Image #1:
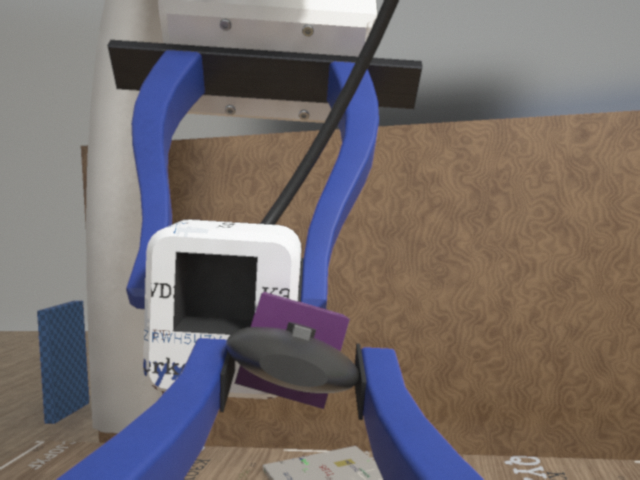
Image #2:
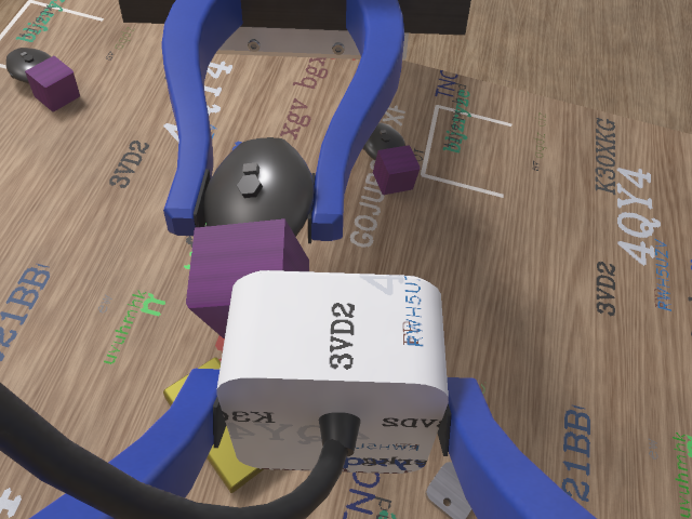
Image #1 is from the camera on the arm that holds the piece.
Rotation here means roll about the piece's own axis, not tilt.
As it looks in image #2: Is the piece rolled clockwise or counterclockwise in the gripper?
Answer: Counterclockwise
